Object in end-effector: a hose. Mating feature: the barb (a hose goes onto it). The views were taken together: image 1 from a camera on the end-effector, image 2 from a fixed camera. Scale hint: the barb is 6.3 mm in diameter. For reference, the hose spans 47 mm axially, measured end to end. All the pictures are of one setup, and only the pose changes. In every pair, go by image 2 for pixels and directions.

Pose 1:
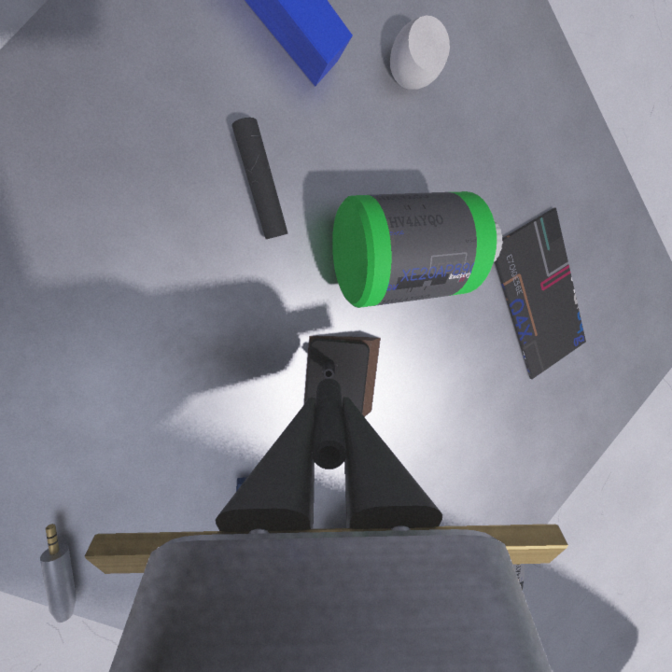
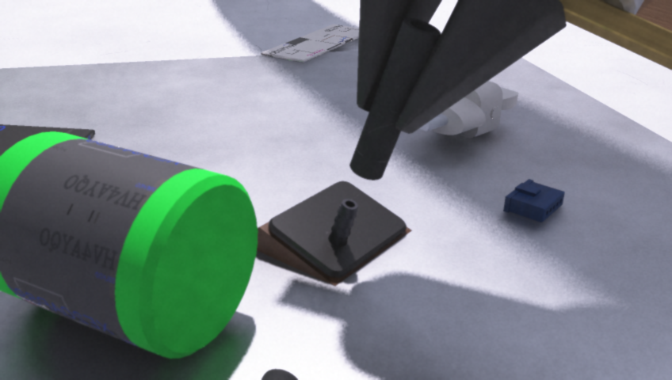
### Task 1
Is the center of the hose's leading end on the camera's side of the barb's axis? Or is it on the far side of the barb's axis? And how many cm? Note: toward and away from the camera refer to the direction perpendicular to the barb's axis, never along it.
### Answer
Far side, 0.32 cm

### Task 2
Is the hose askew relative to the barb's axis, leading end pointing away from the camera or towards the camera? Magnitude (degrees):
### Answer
Towards, 5°
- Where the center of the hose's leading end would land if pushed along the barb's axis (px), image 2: [355, 199]

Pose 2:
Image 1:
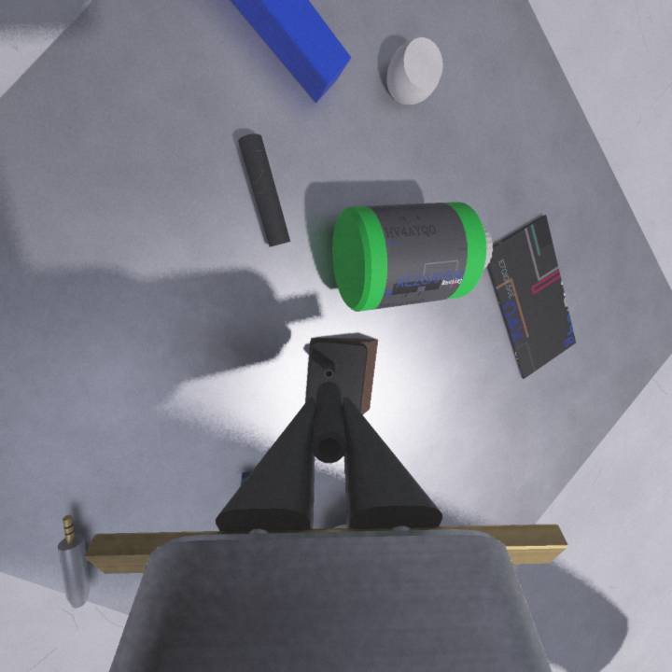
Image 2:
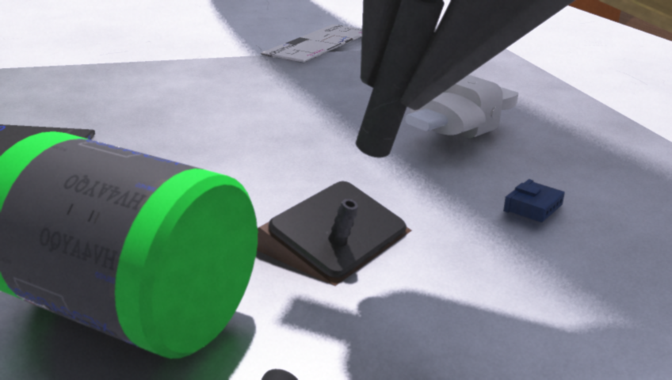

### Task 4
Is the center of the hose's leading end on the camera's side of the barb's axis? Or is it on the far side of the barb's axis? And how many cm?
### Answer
Far side, 0.21 cm

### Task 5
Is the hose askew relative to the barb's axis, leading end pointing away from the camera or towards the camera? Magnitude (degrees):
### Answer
0°
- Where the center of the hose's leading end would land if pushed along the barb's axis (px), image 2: [354, 201]

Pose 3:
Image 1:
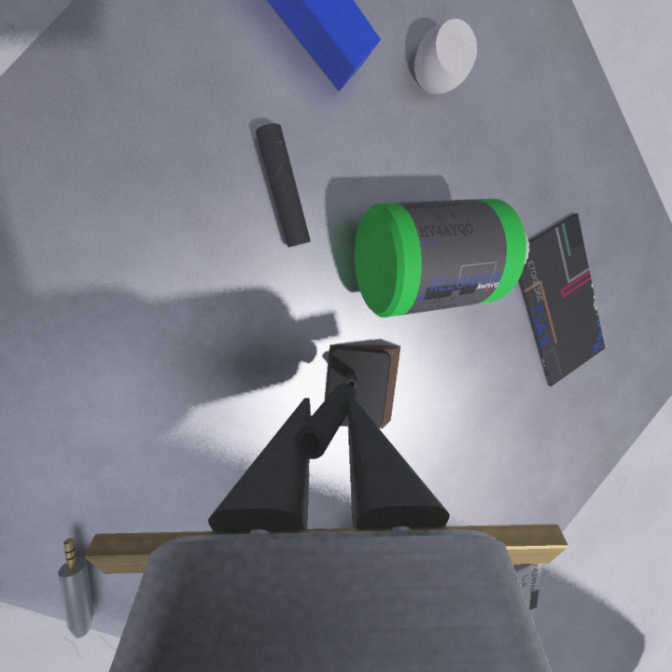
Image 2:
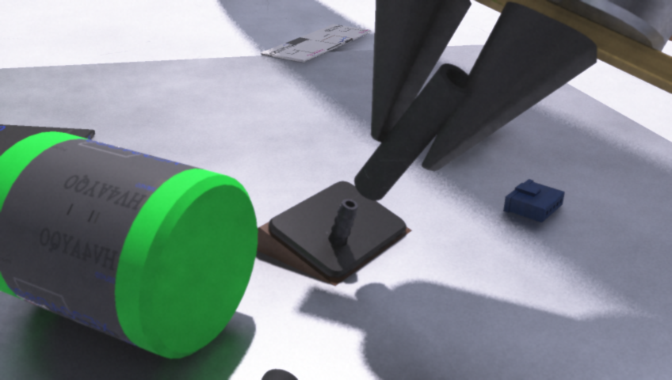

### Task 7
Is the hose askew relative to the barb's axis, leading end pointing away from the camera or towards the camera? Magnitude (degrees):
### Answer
Away, 8°
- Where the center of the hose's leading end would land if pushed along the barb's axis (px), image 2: [361, 206]

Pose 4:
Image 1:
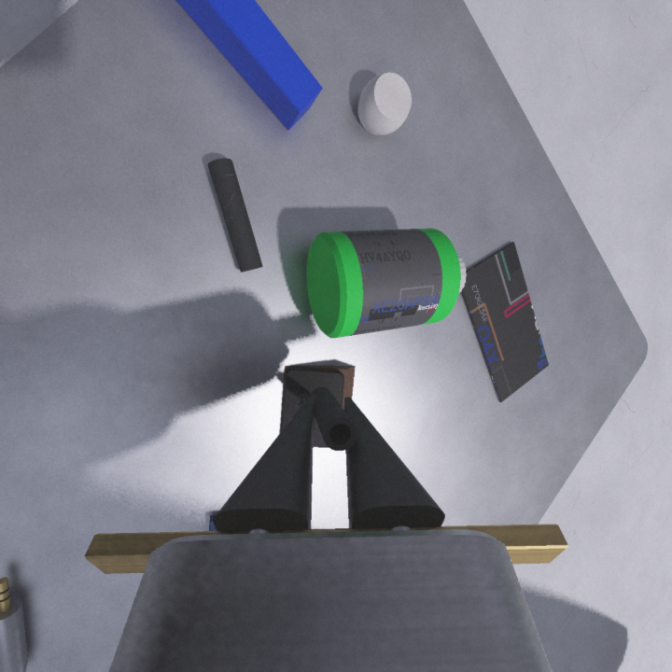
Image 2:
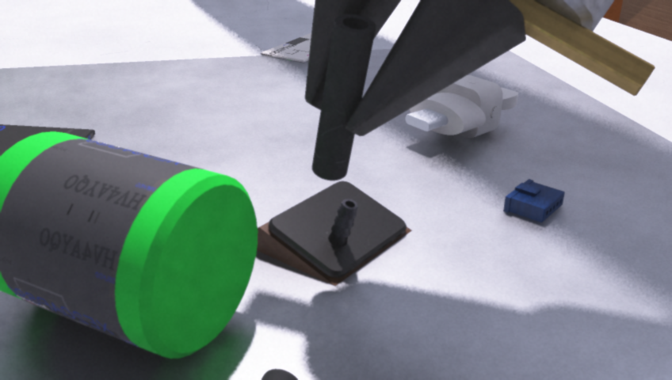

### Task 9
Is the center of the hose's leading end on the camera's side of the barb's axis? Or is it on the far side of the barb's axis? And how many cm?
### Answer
Camera's side, 0.24 cm

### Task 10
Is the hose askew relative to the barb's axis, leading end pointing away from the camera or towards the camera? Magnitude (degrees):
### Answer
Away, 2°
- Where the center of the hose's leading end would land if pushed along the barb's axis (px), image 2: [320, 199]
